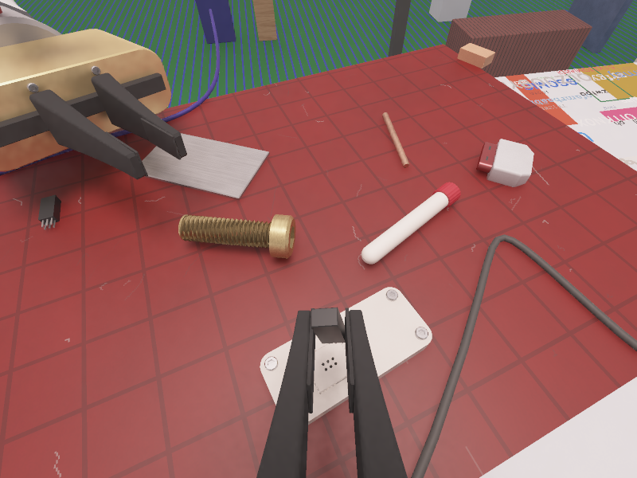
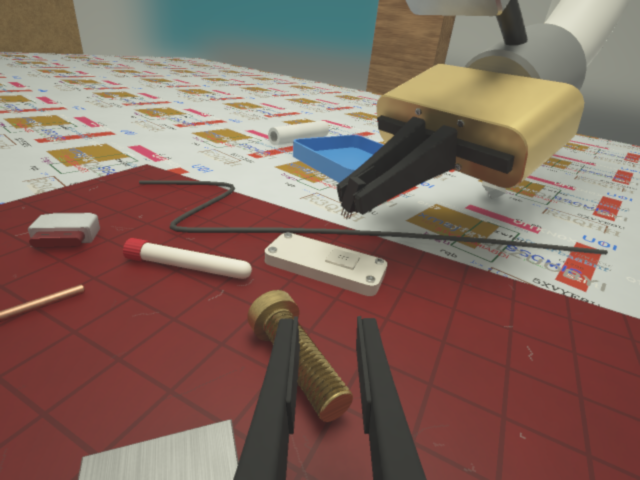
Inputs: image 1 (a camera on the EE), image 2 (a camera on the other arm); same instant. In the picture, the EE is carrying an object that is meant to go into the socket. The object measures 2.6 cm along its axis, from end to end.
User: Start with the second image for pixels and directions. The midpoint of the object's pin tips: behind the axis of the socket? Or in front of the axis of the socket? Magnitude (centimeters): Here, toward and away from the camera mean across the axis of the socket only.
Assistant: behind, 0.08 cm
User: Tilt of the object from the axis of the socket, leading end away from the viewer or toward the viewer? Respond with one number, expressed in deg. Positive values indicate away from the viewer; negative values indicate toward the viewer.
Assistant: 4
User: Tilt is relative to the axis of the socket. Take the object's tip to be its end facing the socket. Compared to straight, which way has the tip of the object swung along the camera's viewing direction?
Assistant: Away from the camera
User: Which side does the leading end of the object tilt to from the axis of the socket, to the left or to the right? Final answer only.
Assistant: left
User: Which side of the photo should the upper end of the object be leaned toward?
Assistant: The left.
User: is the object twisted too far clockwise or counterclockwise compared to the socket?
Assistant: clockwise
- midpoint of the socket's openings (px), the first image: (329, 363)
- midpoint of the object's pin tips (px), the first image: (335, 339)
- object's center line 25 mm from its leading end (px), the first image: (324, 318)
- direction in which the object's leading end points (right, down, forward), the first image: [0.17, 0.53, 0.83]
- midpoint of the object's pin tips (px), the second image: (345, 216)
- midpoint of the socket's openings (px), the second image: (343, 257)
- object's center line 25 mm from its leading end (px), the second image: (357, 181)
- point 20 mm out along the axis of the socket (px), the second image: (347, 230)
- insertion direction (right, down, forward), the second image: [-0.09, 0.87, 0.48]
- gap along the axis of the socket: 2.94 cm
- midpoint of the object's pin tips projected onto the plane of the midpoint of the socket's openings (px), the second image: (339, 256)
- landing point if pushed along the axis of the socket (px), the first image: (334, 361)
